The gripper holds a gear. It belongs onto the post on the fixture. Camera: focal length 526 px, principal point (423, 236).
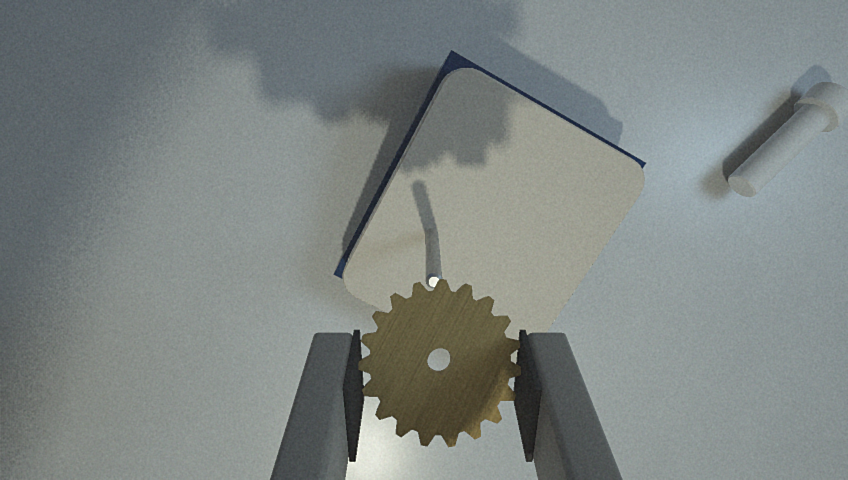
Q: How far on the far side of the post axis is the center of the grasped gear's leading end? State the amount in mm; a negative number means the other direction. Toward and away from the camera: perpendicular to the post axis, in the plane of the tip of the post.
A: 1
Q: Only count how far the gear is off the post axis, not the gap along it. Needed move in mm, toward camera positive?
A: 1 mm
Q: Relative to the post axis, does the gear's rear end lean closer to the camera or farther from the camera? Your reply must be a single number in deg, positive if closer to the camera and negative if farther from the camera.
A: 25
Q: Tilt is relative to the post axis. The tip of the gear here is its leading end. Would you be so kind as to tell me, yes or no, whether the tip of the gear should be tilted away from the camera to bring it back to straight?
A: No
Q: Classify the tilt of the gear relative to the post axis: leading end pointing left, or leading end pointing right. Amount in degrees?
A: 3° left
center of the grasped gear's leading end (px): (438, 358)
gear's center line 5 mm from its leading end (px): (439, 359)
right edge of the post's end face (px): (439, 281)
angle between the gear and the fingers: 35°
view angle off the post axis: 22°
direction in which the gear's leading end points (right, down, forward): [-0.03, 0.14, 0.99]
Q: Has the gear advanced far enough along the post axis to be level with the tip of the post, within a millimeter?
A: no
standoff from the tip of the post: 52 mm
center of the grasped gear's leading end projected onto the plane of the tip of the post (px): (434, 283)
